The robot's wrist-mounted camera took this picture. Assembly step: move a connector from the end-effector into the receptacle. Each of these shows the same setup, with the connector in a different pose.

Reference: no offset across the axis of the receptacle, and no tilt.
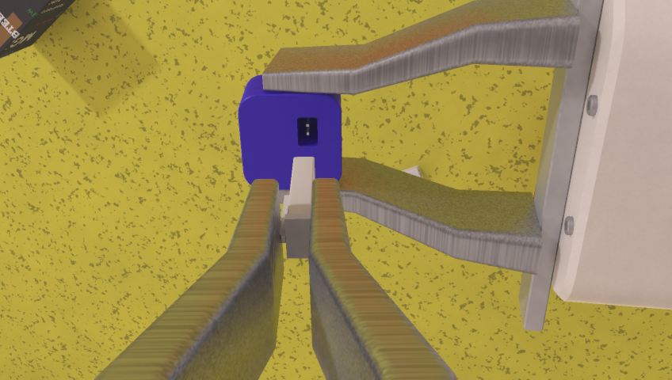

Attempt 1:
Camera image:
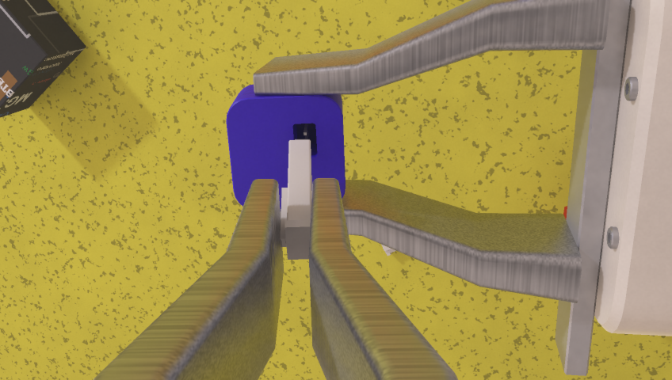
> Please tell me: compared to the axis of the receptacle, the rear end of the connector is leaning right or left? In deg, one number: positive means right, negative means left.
5

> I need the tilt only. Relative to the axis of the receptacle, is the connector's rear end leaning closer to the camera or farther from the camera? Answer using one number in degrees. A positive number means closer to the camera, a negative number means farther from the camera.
-20

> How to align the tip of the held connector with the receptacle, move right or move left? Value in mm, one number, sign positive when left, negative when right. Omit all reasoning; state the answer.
-0.7

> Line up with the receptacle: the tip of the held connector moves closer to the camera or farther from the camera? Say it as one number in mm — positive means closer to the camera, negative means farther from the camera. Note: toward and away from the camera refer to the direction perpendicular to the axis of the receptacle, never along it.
2.0

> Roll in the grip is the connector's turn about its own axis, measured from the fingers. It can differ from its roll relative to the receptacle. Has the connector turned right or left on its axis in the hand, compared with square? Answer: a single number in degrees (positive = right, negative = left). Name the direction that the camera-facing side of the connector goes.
0

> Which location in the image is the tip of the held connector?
(300, 152)

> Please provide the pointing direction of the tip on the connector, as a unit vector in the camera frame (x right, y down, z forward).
[-0.04, -0.67, 0.74]

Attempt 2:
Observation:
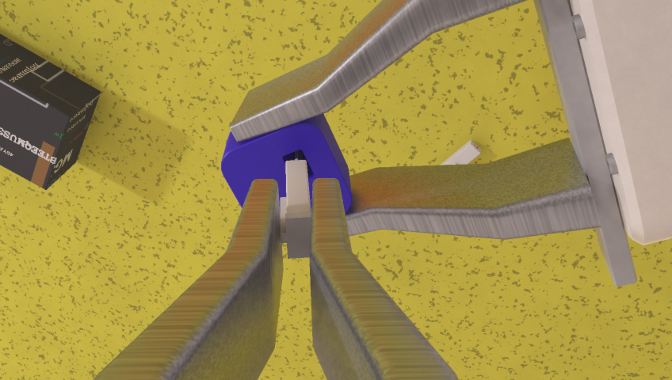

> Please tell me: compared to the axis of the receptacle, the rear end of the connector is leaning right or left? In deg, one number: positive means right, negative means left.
2

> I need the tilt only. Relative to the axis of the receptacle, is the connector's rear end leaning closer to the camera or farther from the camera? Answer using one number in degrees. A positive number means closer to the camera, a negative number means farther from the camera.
1

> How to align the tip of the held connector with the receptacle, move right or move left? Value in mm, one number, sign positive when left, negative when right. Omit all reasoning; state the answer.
-0.3

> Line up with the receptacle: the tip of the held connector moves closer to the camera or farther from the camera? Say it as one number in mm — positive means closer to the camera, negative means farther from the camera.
-1.4

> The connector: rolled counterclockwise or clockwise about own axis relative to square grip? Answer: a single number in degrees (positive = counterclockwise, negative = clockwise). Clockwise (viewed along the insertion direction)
0

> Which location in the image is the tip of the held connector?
(296, 174)

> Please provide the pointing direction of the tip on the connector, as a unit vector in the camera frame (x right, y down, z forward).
[-0.08, -0.45, 0.89]

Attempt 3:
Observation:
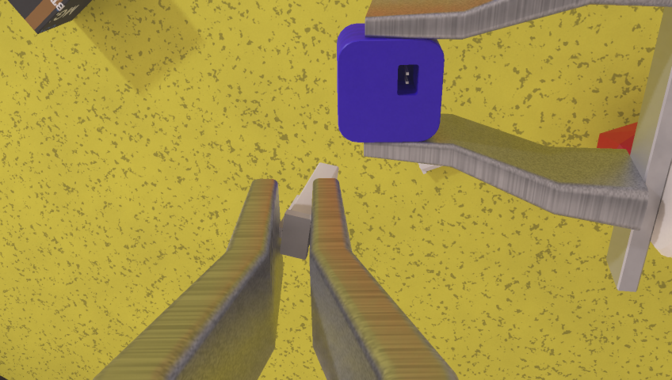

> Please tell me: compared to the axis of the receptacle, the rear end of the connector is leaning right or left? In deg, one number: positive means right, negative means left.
-12

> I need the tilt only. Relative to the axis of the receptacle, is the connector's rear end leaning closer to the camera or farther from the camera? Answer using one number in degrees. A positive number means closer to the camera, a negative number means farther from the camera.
6

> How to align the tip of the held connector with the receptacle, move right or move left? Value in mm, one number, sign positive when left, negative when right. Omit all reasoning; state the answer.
-23.2

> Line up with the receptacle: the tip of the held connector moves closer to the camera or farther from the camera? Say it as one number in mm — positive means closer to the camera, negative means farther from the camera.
13.0

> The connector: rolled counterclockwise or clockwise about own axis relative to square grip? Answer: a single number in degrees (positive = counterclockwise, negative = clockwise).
-9

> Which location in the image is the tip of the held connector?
(326, 178)

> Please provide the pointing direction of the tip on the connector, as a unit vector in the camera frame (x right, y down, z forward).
[0.21, -0.41, 0.89]

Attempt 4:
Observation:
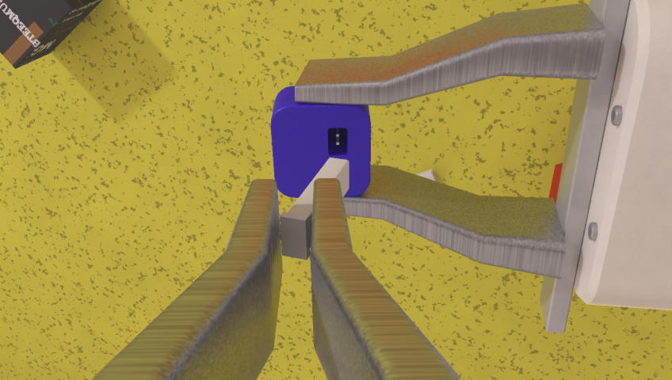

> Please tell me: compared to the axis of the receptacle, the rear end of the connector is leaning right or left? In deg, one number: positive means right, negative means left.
-19

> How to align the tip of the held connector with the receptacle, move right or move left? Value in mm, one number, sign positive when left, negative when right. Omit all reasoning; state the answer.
0.2

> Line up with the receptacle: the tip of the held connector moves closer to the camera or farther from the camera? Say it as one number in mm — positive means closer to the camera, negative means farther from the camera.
-4.8

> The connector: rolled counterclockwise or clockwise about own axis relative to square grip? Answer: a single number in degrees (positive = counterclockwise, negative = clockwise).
0

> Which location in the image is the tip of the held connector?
(339, 173)

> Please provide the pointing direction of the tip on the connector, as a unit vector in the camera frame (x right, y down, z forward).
[0.32, -0.47, 0.82]

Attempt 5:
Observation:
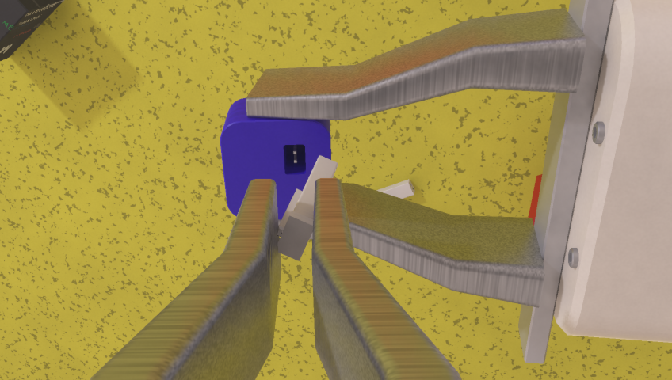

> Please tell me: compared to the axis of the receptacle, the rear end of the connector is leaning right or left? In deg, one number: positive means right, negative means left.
-12

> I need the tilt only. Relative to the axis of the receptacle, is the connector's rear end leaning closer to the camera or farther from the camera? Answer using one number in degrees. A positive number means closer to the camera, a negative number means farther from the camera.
-1

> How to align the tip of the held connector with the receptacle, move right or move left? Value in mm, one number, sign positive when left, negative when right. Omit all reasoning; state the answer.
7.1

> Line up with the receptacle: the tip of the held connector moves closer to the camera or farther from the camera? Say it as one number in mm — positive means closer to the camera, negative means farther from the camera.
-2.0

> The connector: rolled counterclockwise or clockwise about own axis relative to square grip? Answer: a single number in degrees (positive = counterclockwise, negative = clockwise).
-22

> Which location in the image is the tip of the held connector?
(323, 171)

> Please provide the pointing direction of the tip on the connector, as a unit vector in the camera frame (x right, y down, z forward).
[0.18, -0.48, 0.86]

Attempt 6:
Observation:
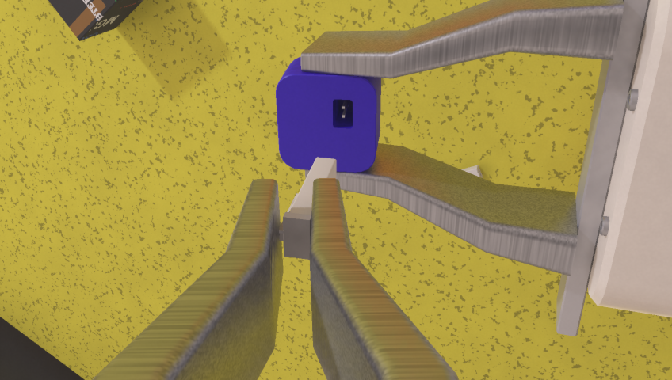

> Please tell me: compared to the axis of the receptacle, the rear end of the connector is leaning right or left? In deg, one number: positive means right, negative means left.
-3

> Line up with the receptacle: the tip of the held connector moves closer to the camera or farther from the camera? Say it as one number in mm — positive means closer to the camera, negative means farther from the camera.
3.8

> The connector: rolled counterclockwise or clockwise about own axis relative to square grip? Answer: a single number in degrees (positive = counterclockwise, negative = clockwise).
-2

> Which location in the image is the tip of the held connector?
(326, 172)

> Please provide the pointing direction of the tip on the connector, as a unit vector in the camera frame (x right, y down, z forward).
[0.19, -0.48, 0.86]
